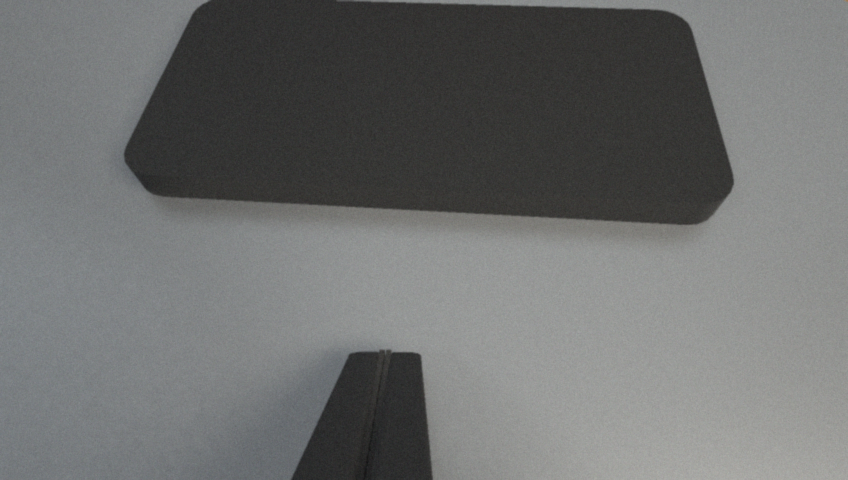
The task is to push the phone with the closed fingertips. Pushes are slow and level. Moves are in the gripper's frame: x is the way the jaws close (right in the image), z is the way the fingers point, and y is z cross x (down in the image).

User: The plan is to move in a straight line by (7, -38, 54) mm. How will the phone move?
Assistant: It slides along with almost no turn.
